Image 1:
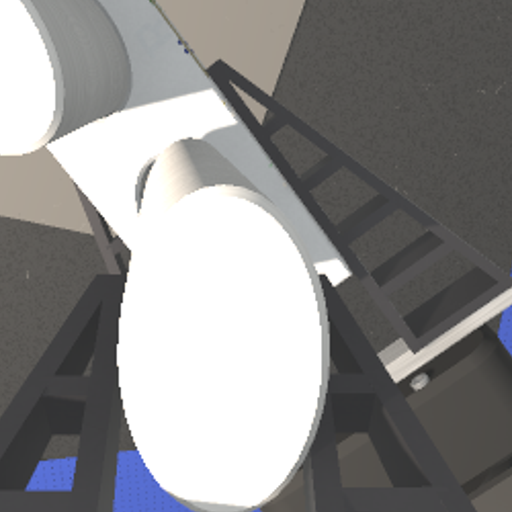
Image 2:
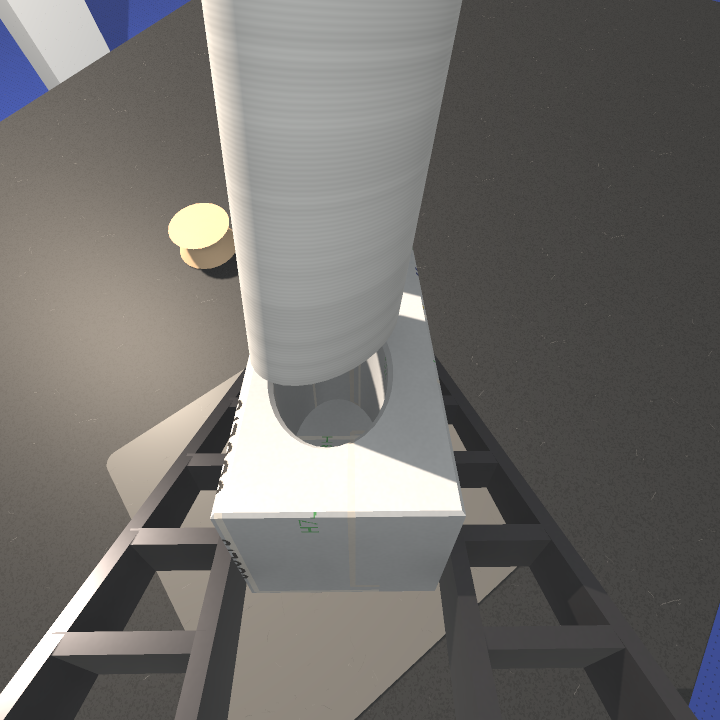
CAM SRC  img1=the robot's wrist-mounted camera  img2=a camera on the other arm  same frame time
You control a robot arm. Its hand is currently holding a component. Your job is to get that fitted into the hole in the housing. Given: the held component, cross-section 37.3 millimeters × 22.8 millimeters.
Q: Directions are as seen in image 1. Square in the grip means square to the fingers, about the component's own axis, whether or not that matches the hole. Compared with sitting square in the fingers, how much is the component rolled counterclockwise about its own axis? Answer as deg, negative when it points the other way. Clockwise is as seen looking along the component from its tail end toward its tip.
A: 0
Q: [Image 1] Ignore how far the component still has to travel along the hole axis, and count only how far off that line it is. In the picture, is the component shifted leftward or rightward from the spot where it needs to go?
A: It's shifted leftward.
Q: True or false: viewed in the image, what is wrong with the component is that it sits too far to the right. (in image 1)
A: False
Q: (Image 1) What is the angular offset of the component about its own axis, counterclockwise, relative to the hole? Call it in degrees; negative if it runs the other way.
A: -37
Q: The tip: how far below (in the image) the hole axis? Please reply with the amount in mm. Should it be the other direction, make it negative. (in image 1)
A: -2.9
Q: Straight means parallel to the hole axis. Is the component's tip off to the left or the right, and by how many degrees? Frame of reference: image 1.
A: The left, 4°
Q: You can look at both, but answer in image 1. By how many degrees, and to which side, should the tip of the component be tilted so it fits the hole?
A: 4° to the right
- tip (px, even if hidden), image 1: [191, 219]
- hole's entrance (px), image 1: [202, 225]
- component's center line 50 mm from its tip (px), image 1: [200, 257]
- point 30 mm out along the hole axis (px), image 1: [197, 252]
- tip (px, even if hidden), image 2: [329, 329]
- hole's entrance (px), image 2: [330, 366]
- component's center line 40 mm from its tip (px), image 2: [341, 104]
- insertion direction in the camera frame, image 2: [0.00, 0.70, 0.71]
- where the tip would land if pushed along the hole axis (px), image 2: [331, 353]
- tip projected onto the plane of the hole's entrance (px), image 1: [192, 213]
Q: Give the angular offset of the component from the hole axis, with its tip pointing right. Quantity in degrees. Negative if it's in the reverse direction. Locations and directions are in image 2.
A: -5
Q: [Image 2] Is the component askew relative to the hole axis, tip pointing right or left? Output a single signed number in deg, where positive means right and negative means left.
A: -5
